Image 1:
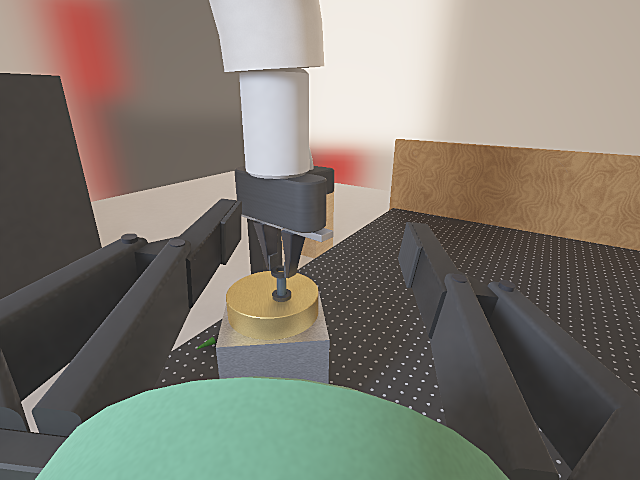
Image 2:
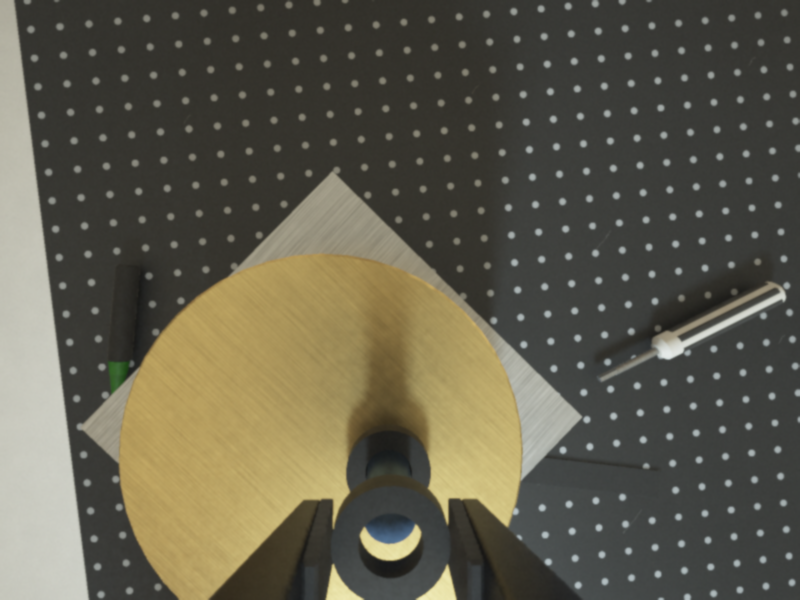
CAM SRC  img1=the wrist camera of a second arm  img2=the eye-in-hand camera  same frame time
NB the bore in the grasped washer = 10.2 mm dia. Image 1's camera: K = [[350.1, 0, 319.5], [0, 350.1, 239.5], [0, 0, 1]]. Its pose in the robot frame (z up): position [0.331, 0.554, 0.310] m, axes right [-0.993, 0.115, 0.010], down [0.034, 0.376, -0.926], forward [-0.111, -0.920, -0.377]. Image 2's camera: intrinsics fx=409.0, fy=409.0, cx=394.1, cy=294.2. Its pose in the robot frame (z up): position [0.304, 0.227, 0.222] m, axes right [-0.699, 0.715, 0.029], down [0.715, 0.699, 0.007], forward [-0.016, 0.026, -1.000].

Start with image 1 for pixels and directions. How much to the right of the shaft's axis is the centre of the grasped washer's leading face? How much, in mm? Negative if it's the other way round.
0
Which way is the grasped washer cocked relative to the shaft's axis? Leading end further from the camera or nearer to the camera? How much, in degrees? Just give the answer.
0°
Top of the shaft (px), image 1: (281, 277)
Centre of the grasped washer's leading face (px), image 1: (281, 273)
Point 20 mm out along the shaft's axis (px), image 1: (280, 258)
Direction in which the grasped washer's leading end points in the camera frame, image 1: [-0.01, 0.93, 0.37]
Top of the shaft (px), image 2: (390, 517)
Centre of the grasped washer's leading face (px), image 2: (390, 529)
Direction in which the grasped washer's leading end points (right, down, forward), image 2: [-0.03, -0.01, 1.00]
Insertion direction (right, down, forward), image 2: [-0.03, -0.01, 1.00]
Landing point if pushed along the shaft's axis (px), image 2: (390, 517)
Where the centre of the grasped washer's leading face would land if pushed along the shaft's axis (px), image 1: (281, 277)
